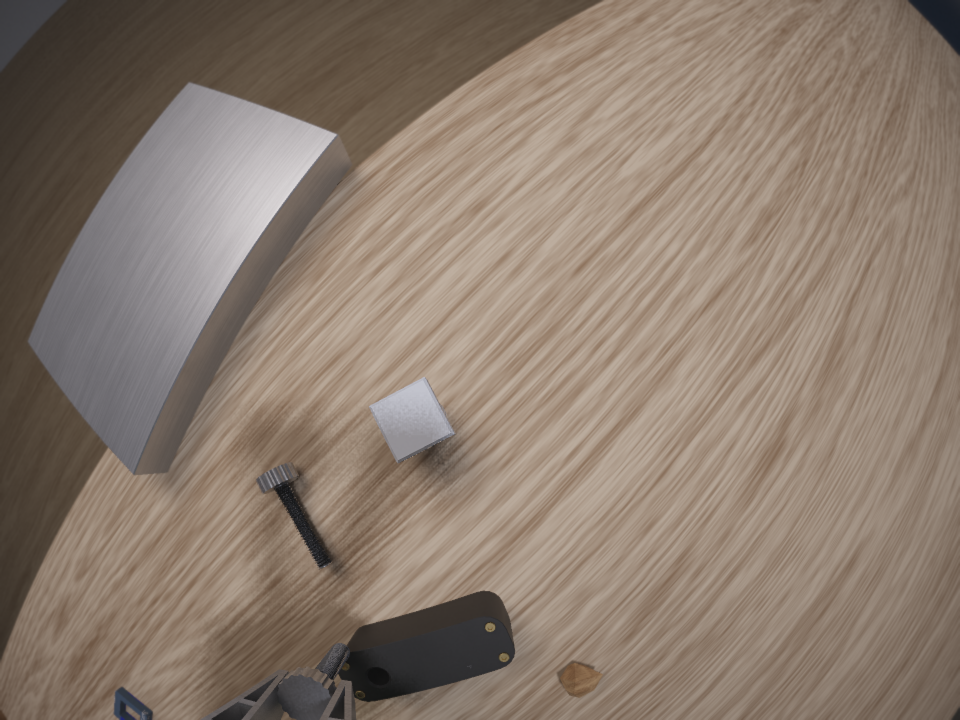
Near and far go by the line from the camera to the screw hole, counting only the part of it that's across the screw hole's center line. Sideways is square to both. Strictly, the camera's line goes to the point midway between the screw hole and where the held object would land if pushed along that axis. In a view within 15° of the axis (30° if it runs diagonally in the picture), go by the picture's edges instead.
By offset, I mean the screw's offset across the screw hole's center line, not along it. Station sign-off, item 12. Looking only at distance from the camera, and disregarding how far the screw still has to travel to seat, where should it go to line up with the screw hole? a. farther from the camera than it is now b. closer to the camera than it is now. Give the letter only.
a
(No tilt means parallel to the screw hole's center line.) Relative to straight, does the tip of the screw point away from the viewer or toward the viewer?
away
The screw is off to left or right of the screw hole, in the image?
Left
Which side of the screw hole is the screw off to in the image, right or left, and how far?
Left, 18.4 mm
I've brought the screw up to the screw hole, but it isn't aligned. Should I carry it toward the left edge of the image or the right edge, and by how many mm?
The right edge, 18.4 mm
